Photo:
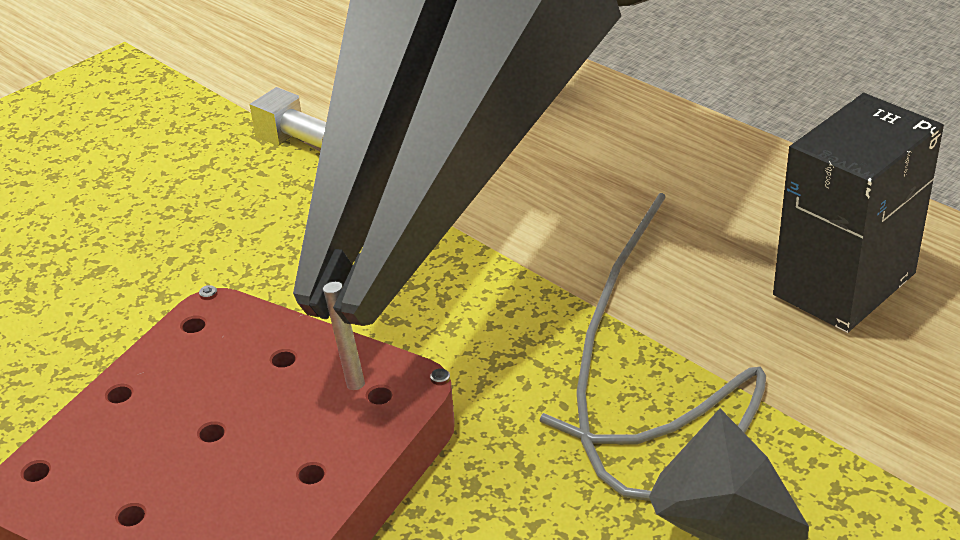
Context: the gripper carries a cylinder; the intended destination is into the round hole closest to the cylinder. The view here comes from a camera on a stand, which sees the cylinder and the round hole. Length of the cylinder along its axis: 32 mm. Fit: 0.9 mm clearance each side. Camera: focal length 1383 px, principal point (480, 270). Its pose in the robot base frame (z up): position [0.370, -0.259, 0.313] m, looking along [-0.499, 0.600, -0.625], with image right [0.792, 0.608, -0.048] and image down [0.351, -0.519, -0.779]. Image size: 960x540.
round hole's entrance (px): (379, 394)
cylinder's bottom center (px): (355, 384)
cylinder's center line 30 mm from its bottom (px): (333, 292)
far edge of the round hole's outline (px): (378, 386)
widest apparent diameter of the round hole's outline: 25 px
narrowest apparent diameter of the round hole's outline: 17 px
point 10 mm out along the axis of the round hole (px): (376, 367)
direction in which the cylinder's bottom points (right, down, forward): [0.14, 0.83, 0.55]
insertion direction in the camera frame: [0.05, 0.78, 0.63]
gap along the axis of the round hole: 6.7 mm
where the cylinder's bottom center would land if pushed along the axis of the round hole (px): (358, 402)
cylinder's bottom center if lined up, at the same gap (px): (377, 376)
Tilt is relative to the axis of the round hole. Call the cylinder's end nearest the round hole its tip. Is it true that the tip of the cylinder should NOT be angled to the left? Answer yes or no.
no
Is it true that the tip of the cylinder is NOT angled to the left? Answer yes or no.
yes
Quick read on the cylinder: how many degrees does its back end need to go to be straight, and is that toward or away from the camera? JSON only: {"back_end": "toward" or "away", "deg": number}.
{"back_end": "toward", "deg": 6}
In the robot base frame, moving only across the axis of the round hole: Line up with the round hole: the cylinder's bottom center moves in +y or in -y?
+y
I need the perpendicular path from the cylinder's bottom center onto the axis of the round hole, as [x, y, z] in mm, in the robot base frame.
[2.7, 5.7, 0.0]
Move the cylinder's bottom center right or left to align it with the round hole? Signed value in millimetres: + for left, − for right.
-6.0
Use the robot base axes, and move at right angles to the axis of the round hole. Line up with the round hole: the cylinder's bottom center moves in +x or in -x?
+x
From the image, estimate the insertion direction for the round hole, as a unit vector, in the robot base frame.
[0.00, 0.00, -1.00]
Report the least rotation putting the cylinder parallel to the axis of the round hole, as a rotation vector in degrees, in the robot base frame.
[1, 7, 0]
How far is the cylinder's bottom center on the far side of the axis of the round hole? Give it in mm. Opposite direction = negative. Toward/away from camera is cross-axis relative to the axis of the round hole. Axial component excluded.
-2.0
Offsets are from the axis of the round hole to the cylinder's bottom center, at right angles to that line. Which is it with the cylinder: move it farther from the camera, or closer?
Move it farther from the camera, 2.0 mm.
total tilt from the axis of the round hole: 7 degrees
